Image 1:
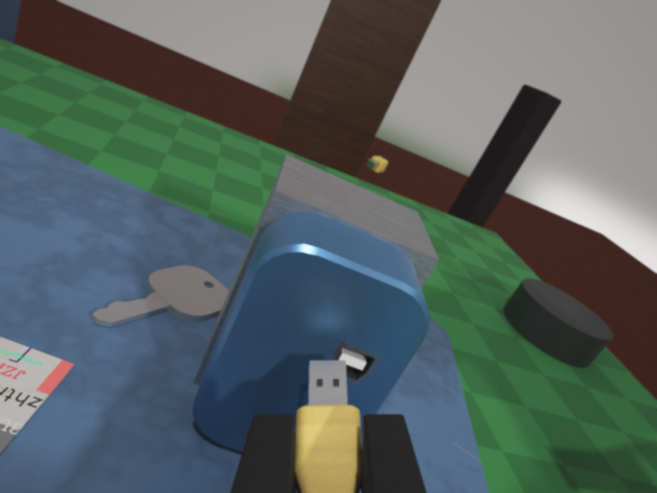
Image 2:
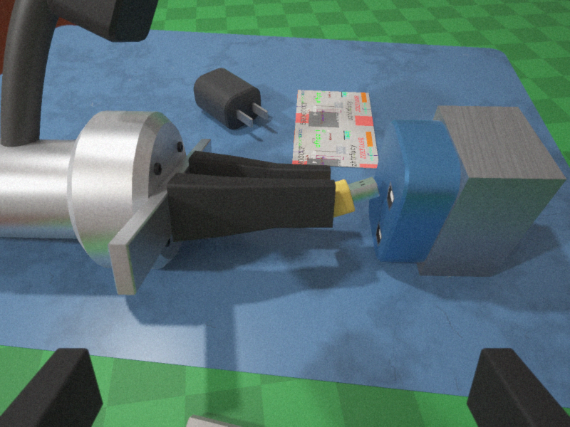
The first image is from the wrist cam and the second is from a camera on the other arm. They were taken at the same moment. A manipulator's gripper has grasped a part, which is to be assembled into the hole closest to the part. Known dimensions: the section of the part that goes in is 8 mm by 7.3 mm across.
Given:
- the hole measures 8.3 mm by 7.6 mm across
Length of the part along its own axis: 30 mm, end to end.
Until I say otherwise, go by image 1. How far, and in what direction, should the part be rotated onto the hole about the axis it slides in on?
24.3 degrees clockwise
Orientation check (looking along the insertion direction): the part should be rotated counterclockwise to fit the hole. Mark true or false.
False
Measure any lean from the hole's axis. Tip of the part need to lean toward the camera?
No
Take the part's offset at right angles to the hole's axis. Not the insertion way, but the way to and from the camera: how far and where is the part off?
3.0 mm too close to the camera
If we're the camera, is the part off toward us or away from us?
toward us
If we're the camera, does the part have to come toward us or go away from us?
away from us
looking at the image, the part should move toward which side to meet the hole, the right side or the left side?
the right side
